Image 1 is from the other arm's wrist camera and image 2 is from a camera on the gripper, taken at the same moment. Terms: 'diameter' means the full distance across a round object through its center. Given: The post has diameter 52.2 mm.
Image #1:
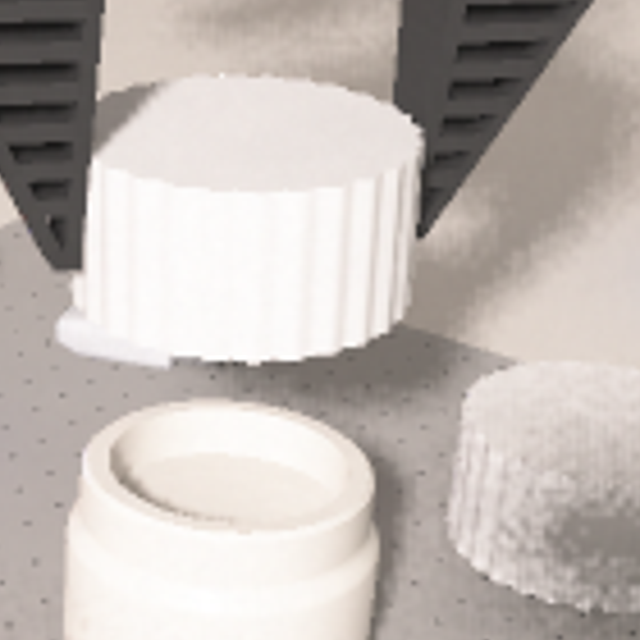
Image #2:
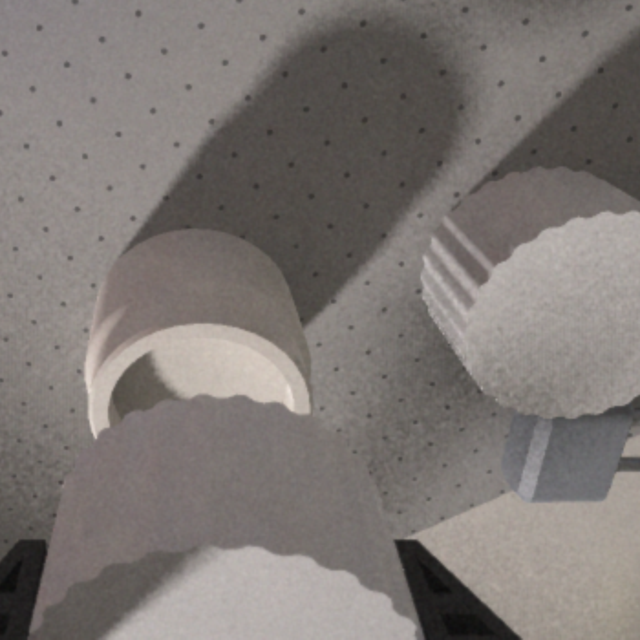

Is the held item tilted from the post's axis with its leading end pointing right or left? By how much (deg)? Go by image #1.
2 degrees right

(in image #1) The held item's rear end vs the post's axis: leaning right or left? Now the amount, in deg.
2 degrees left

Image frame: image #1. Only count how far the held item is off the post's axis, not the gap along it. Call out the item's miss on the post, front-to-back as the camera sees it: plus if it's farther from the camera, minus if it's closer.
+4.1 mm

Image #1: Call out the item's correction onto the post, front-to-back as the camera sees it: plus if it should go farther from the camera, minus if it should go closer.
-4.1 mm
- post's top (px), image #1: (229, 462)
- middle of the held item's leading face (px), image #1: (240, 287)
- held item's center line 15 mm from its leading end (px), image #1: (243, 205)
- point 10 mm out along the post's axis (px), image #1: (232, 412)
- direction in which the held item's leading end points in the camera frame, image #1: [-0.03, 0.87, 0.50]
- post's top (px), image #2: (200, 415)
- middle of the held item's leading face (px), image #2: (218, 520)
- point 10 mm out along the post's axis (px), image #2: (203, 447)
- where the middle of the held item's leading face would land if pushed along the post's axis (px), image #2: (207, 402)
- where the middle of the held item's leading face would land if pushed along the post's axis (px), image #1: (228, 451)

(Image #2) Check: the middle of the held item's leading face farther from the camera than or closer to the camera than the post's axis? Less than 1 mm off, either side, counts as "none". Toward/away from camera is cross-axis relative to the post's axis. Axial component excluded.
closer

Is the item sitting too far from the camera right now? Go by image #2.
No
